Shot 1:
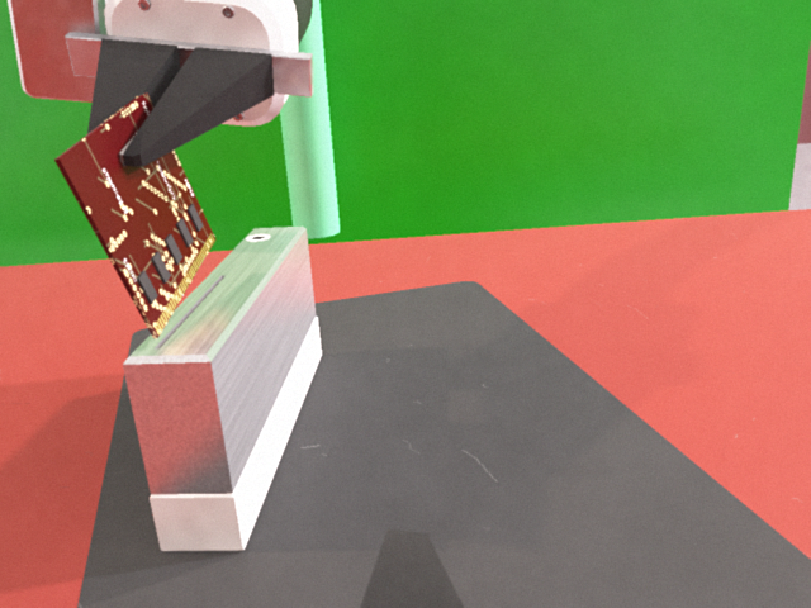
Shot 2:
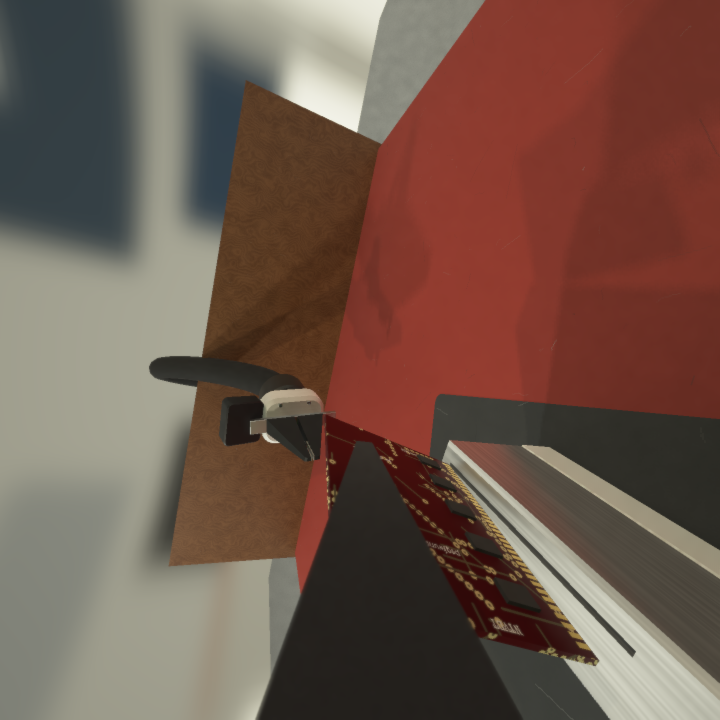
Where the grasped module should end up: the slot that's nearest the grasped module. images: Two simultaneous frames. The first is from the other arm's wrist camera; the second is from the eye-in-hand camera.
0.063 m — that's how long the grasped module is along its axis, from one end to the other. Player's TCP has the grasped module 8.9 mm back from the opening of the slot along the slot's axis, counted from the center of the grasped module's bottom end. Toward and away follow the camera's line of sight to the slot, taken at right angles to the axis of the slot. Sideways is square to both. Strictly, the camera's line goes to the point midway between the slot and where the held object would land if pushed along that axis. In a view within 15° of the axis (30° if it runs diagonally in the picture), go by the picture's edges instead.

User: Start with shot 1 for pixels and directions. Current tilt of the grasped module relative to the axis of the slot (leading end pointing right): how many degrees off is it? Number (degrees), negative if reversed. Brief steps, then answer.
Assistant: Leading end at (188, 283)
50 mm back along its center line: (125, 157)
If it were straight, that would be at (164, 146)
The difference has a component of 40.9 px left
At about 3.09 px/mm, that's 40.9 / 3.09 = 13.2 mm
Its tail end leans asin(13.2 / 50) = 15° that way, so its leading end points right
So: 15
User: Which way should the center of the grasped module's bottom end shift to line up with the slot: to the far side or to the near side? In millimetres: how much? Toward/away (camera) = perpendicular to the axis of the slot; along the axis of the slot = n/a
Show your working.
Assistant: Shot 1: leading end at (188, 283), slot at (194, 307)
Shot 2: leading end at (495, 528), slot at (511, 527)
Let g be the gap along the axis, d the offset away from shot 1's camera, and s the offset to the right in shot 1
s ≈ -0.6 mm
In shot 1 it looks 8.9 mm out along the axis: 0.95 g + 0.32 d = 8.9
In shot 2 it looks 4.9 mm out along the axis: 0.68 g - 0.67 d + 0.3 s = 4.9
Solving: g = 8.9 mm, d = 1.4 mm
So: 1.4 mm to the near side
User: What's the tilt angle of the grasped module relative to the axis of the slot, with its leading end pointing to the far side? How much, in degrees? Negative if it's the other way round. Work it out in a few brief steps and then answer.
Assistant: If it were straight, the grasped module would be seen about 73° from end-on
It's seen about 69° from end-on
Its tail end leans 73 - 69 = 4° to the near side, so its leading end points to the far side
So: 4
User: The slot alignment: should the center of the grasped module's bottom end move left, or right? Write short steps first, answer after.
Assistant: Leading end at (188, 283), slot at (194, 307)
Gap along the axis ≈ 8.9 mm
Pushed straight in, it lands at (192, 306)
Its miss has a component of 1.8 px left
Scale that way ≈ 2.79 px/mm
Offset = 1.8 / 2.79 = 0.6 mm
So: right
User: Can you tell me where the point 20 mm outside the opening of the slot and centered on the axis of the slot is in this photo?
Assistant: (185, 255)
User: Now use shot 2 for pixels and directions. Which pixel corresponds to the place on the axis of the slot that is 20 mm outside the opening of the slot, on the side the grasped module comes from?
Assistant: (466, 529)
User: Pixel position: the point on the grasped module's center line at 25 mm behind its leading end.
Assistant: (434, 506)
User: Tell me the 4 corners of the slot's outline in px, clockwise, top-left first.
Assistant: (452, 463), (630, 645), (626, 651), (450, 467)
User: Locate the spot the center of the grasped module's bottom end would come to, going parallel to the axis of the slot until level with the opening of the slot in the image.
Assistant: (514, 527)
